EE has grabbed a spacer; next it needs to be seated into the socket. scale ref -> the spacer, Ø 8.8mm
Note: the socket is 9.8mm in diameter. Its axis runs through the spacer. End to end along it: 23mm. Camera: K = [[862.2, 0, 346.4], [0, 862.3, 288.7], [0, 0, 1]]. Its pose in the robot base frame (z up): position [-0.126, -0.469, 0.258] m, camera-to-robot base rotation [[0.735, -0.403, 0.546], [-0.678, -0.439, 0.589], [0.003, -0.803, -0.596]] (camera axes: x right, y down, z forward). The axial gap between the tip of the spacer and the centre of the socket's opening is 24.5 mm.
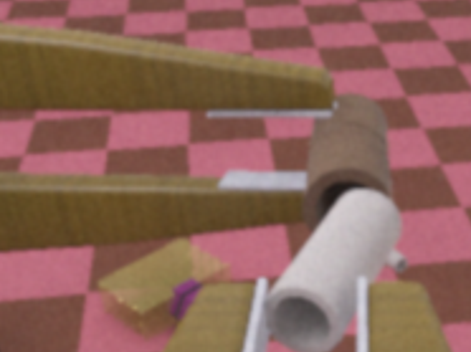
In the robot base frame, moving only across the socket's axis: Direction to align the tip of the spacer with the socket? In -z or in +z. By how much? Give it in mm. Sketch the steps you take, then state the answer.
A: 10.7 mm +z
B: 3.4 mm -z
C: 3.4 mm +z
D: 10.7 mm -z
Move right ≈ -2.7 mm, along [0.72, -0.69, 0.00]
Move away from the camera ≈ 10.7 mm, along [-0.05, -0.06, -1.00]
z: -2.7 × 0.0 + 10.7 × -1.0 = -10.7 mm
Final answer: D
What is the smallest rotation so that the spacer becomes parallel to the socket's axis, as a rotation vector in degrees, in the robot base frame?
[0, 2, 18]
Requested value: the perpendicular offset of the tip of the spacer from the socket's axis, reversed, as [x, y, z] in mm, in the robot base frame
[-2.6, 1.3, -10.6]
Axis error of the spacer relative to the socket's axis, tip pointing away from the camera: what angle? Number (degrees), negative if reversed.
-1
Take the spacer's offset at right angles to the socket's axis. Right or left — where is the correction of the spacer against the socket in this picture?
Left
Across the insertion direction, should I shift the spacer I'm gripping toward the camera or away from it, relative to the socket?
I should shift it away from the camera.
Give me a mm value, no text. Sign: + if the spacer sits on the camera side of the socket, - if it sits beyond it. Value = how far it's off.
10.7
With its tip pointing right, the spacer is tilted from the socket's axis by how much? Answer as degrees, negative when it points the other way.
18
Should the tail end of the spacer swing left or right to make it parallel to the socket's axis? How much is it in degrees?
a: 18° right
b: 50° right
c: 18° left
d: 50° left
a
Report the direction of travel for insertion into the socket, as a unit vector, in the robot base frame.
[0.69, 0.72, -0.08]
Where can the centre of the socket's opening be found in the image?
[347, 209]
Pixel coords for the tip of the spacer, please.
[367, 222]
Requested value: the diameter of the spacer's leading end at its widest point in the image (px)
71 px
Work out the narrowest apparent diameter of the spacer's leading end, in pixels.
60 px
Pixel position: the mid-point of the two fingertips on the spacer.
[313, 302]
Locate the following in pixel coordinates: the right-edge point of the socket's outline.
[379, 210]
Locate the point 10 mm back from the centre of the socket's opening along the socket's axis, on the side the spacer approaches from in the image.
[346, 241]
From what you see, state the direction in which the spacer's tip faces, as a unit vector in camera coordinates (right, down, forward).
[0.32, -0.51, 0.80]
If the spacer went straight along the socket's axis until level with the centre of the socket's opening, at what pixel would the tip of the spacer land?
[366, 144]
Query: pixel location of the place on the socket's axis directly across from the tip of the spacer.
[344, 295]
